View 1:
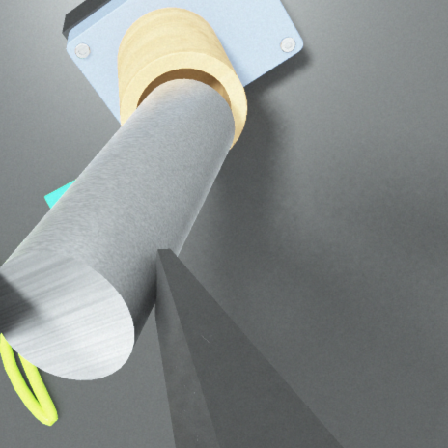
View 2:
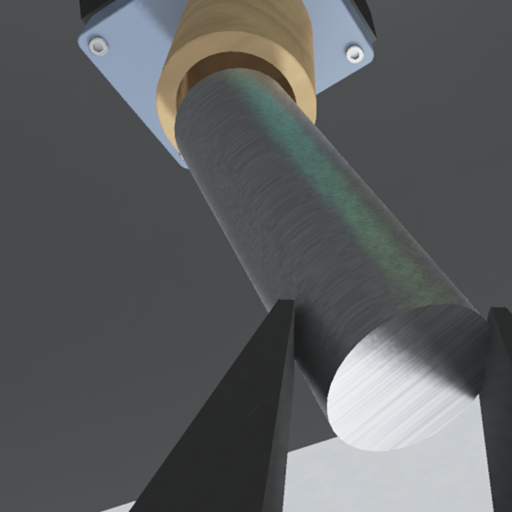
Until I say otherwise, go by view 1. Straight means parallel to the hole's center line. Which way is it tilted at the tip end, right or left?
right
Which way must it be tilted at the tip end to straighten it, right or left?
left
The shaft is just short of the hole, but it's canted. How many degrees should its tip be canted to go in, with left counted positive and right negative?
+19.0°
